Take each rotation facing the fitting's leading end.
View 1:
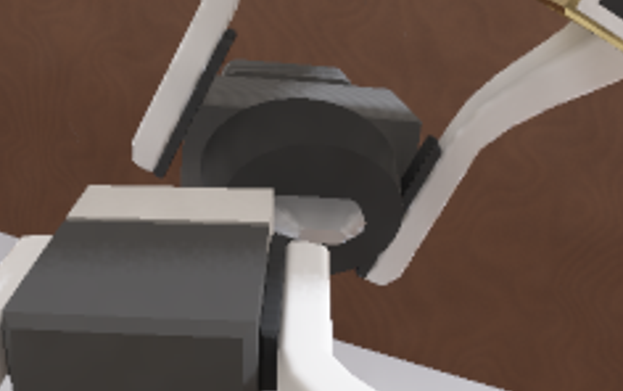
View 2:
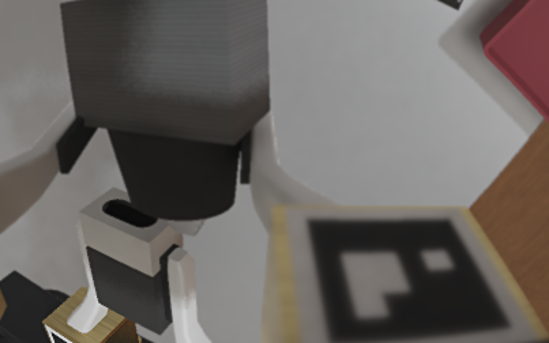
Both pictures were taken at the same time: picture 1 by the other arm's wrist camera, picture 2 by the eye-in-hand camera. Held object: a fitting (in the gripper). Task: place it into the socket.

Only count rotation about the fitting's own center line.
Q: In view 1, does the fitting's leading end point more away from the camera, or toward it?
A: Toward
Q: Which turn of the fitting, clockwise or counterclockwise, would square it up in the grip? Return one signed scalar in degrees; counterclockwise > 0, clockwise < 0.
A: -22
